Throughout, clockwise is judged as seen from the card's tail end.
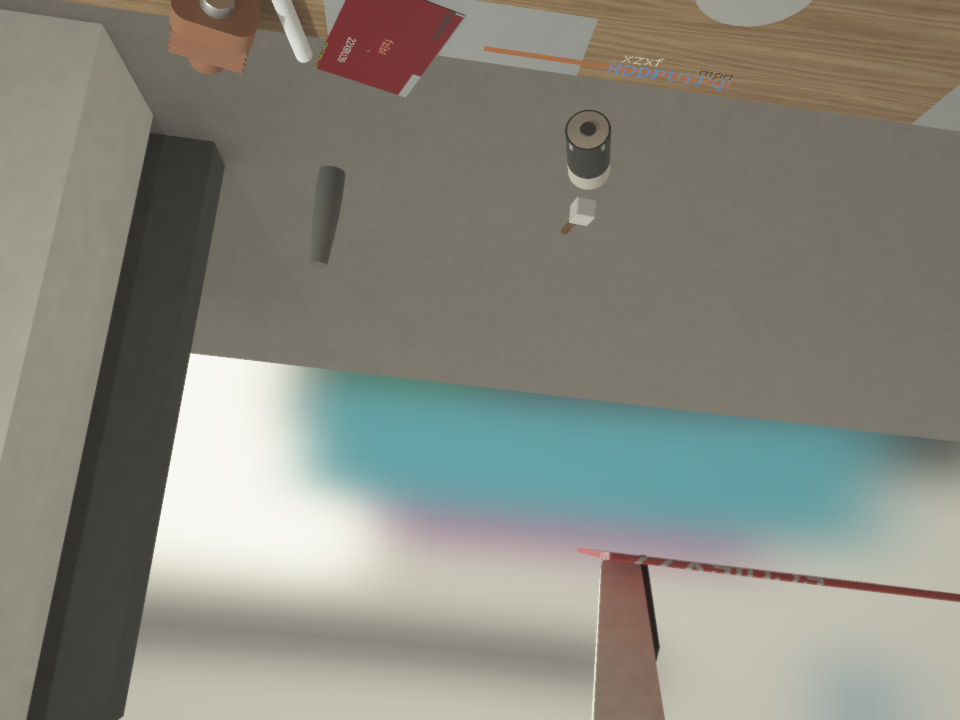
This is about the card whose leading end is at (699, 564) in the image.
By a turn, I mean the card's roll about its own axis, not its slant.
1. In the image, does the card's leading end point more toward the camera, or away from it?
away
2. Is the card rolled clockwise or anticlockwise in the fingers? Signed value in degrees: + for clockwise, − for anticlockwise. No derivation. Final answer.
8
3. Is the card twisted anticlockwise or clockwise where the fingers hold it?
clockwise
